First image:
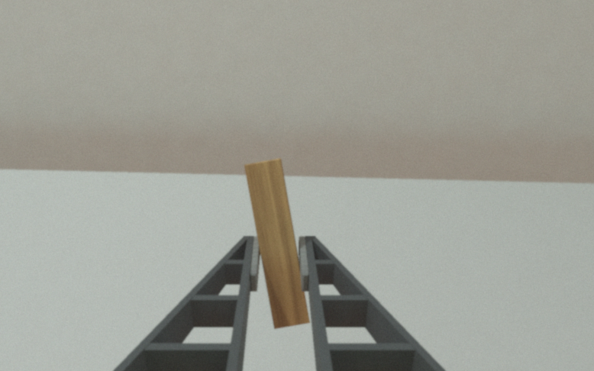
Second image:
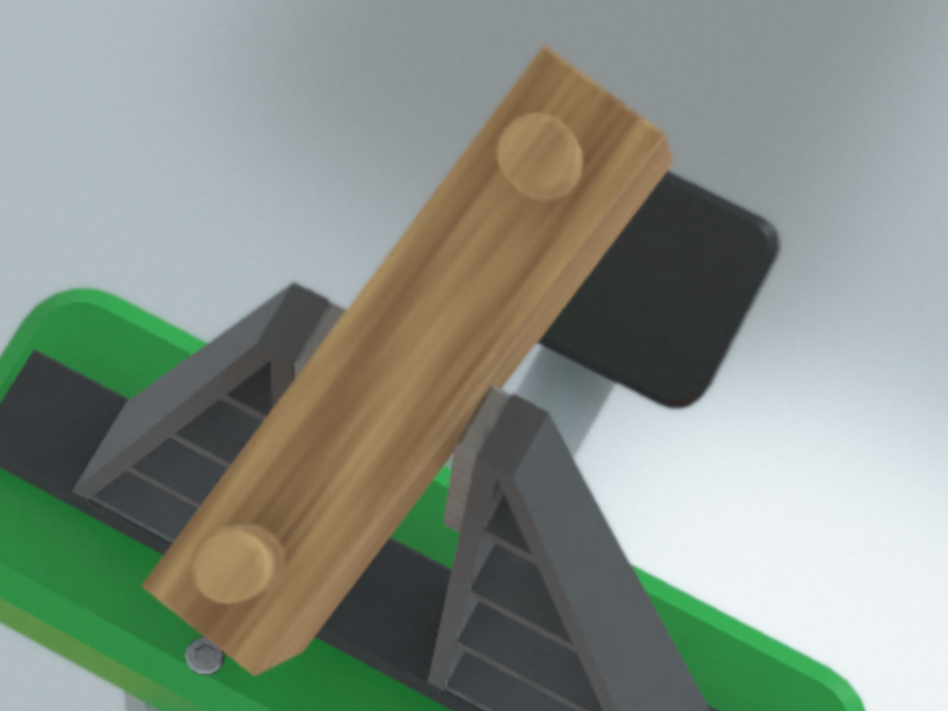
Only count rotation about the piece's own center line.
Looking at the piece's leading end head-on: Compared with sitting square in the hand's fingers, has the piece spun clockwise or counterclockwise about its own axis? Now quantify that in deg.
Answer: clockwise, 10°

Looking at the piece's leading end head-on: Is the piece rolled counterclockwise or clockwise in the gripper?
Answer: clockwise

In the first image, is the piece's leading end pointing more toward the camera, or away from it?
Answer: away
